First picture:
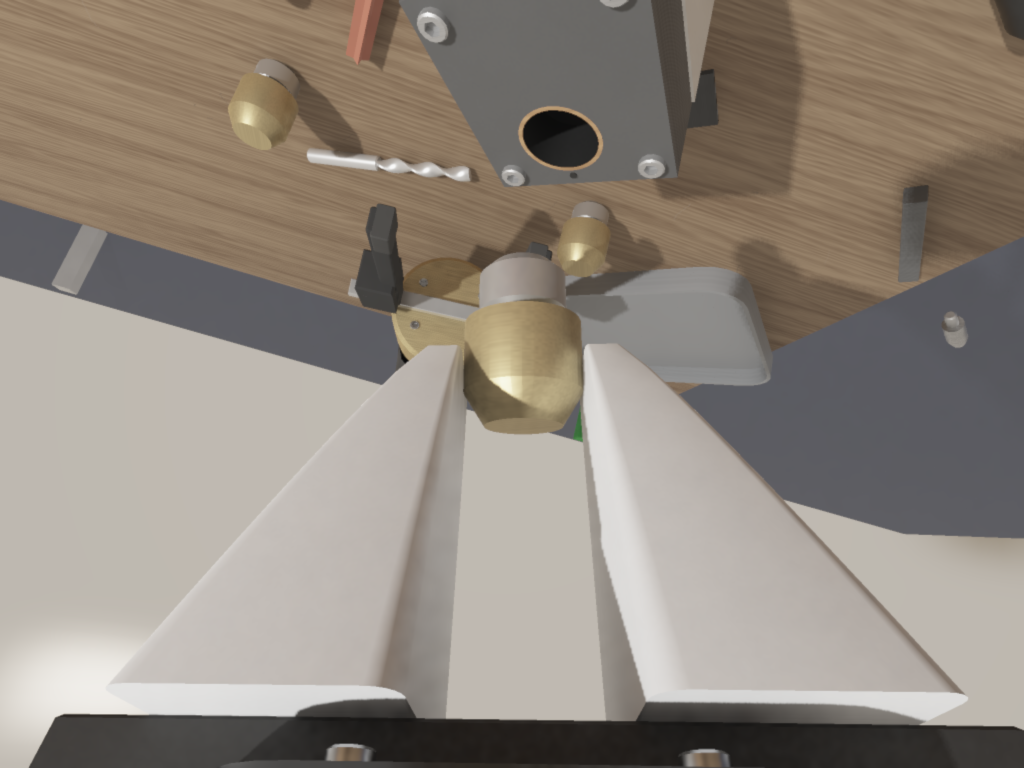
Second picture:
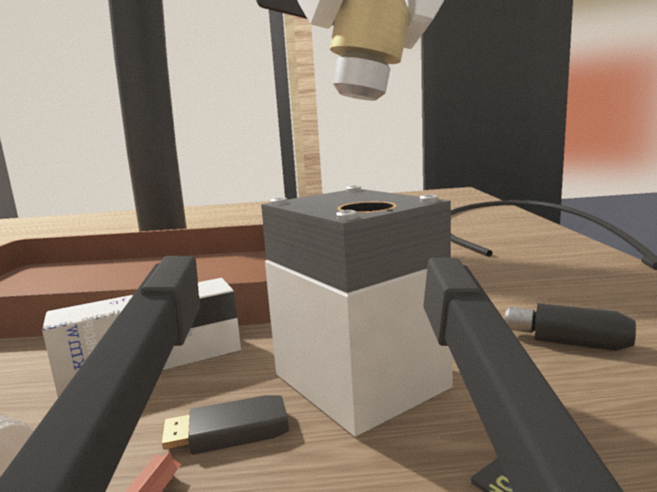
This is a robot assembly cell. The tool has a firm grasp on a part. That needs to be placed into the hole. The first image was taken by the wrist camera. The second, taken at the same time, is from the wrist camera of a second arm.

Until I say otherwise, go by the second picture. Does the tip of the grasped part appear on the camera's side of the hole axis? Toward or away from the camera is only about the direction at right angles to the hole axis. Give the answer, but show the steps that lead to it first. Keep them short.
The second picture: tip at [357, 97], hole at [366, 206]
The first picture: tip at [522, 267], hole at [560, 140]
Let g be the gap along the axis, d the offset away from the second picture's camera, and s the offset to the right in the second picture
s ≈ -1.5 mm
In the second picture it looks 38.6 mm out along the axis: 0.98 g + 0.18 d = 38.6
In the first picture it looks 26.7 mm out along the axis: 0.76 g - 0.64 d + 0.12 s = 26.7
Solving: g = 38.7 mm, d = 3.9 mm
So: No
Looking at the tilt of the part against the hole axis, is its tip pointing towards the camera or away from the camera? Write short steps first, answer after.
If it were straight, the part would be seen about 92° from end-on
It's seen about 96° from end-on
Its rear end leans 96 - 92 = 4° away from the camera, so its tip points towards the camera
So: Towards
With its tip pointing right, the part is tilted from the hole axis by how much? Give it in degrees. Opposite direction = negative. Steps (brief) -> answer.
Tip at [357, 97]
30 mm back along its center line: [374, 6]
If it were straight, that would be at [353, 4]
The difference has a component of 20.7 px right
At about 2.98 px/mm, that's 20.7 / 2.98 = 6.9 mm
Its rear end leans asin(6.9 / 30) = 13° that way, so its tip points left
So: -13
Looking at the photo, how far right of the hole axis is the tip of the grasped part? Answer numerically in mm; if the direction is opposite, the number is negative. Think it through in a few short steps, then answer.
Tip at [357, 97], hole at [366, 206]
Gap along the axis ≈ 38.6 mm
Pushed straight in, it lands at [362, 205]
Its miss has a component of 4.1 px left
Scale that way ≈ 2.73 px/mm
Offset = 4.1 / 2.73 = 1.5 mm
So: -1.5
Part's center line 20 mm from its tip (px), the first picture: [523, 352]
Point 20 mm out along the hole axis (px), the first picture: [541, 208]
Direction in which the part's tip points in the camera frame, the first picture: [0.00, -0.96, 0.27]
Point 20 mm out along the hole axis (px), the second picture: [364, 151]
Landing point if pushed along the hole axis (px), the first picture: [560, 128]
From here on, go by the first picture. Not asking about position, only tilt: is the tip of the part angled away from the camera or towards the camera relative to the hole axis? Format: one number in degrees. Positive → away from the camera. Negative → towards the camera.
+2
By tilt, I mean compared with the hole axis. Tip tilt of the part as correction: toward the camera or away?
As correction, the tip should be tilted 2° toward the camera.
